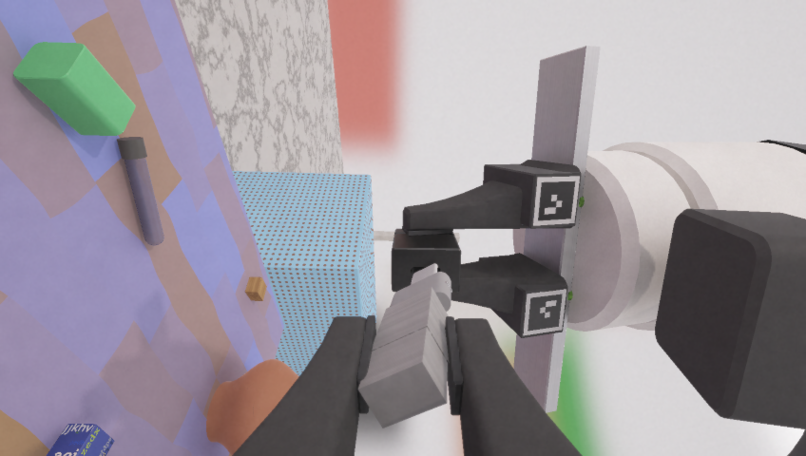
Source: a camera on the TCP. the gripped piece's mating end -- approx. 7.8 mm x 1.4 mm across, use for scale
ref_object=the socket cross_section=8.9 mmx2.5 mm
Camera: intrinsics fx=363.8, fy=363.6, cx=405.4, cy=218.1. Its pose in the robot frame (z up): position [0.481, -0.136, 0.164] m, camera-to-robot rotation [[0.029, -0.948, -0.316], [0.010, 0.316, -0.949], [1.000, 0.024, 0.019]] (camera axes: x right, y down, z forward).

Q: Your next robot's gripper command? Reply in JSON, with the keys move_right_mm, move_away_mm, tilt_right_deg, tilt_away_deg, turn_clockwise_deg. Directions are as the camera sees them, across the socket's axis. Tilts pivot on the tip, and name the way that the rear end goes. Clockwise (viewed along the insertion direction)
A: {"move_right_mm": 0.1, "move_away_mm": 0.6, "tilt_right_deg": 6, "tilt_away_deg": 1, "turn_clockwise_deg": 30}

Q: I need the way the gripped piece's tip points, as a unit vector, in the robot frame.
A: [-0.09, -0.99, 0.13]

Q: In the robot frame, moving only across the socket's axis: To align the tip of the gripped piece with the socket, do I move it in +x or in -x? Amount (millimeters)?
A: -x, 0.6 mm

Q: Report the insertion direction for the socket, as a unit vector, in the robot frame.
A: [-0.09, -1.00, 0.03]

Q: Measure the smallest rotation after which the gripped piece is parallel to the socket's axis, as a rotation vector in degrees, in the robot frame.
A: [6, -1, 0]

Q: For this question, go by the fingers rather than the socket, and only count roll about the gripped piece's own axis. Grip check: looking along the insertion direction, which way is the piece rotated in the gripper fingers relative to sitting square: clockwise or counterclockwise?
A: Counterclockwise
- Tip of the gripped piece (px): (425, 270)
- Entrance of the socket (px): (425, 271)
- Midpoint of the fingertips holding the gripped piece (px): (410, 330)
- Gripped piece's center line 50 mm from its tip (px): (403, 386)
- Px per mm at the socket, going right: 3.4
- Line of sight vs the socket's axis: 22°
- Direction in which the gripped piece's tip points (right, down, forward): [0.12, -0.22, 0.97]

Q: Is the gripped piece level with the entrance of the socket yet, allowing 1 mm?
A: Yes
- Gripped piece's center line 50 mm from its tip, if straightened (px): (436, 390)
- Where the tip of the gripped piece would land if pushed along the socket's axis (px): (425, 269)
